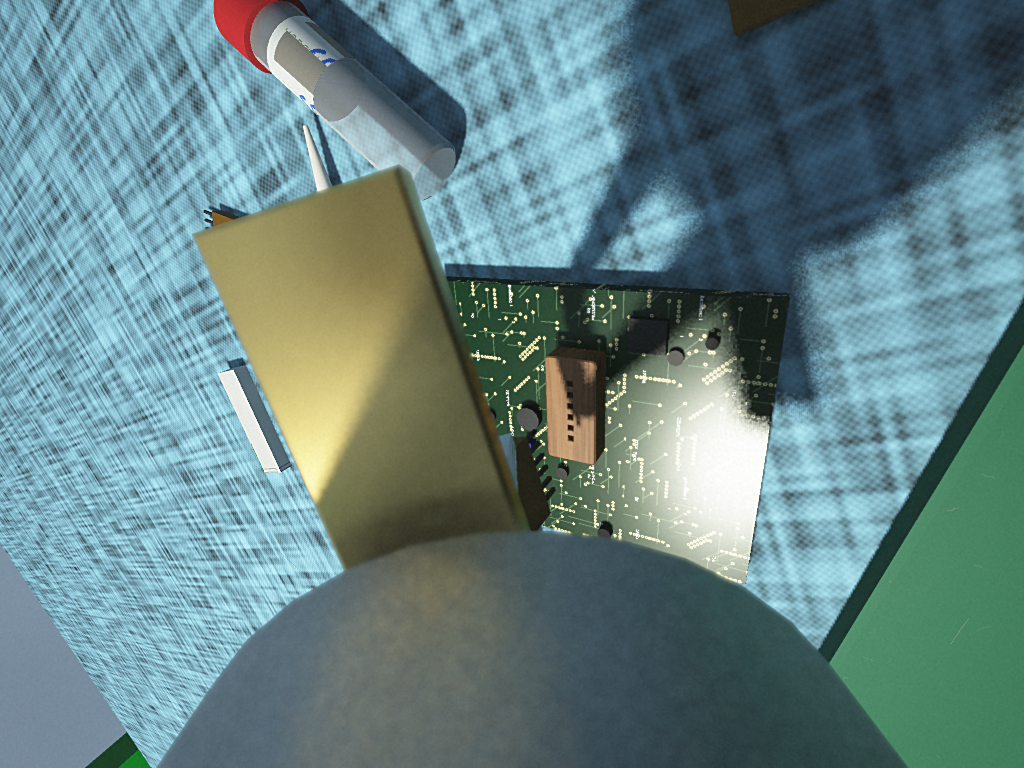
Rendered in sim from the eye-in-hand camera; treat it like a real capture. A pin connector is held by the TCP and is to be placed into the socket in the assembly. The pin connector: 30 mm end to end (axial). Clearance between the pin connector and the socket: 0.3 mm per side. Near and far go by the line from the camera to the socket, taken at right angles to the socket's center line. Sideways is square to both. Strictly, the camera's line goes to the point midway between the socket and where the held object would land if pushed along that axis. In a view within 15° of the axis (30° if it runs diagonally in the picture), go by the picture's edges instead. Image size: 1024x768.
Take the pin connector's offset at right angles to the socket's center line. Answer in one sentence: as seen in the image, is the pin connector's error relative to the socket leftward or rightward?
Its error is rightward.

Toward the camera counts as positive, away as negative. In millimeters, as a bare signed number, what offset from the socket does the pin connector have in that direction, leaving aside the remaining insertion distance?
-4.8

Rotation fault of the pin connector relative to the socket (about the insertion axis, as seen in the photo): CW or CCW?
CCW

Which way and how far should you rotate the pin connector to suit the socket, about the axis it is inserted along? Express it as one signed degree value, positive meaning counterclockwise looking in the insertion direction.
-15.7°

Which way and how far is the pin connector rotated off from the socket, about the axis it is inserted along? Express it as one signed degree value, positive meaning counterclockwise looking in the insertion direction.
+15.7°
